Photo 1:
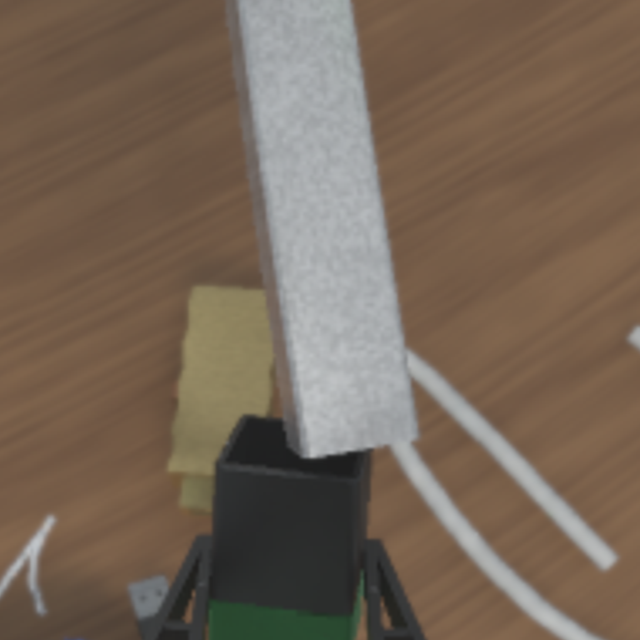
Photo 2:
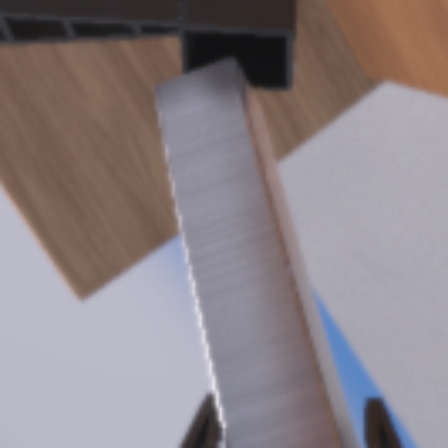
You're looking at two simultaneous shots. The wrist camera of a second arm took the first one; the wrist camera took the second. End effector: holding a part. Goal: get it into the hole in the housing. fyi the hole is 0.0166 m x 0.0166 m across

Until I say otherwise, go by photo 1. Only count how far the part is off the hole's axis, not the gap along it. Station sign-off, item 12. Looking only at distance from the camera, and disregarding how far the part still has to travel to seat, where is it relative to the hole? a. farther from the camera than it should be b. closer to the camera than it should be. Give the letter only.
b
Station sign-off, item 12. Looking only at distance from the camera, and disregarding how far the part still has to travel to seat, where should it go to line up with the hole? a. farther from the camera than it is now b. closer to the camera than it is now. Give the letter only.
a
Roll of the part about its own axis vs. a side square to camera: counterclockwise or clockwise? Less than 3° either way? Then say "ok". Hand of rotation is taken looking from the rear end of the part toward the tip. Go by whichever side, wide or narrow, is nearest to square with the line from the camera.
counterclockwise
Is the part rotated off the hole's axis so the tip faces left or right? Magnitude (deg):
11° right
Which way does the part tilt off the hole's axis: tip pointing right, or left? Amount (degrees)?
11° right
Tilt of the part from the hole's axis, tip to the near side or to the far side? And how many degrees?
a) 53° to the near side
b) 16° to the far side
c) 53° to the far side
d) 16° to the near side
d
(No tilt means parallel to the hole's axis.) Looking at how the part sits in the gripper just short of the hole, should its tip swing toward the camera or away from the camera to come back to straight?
Its tip should swing 16° away from the camera.
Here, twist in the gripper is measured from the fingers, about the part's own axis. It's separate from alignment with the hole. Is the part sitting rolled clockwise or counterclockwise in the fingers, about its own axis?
counterclockwise
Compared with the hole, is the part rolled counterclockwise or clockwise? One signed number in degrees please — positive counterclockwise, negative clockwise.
+18
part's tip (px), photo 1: [351, 442]
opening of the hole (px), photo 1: [297, 445]
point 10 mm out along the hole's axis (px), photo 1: [300, 378]
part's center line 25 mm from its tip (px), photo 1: [323, 258]
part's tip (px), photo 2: [208, 99]
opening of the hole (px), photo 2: [237, 60]
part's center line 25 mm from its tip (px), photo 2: [233, 206]
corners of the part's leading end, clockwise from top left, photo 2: [151, 86], [233, 56], [262, 110], [183, 139]
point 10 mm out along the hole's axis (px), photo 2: [232, 110]
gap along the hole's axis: 3.3 mm
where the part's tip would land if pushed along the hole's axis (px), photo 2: [209, 82]
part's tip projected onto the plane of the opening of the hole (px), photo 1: [350, 465]
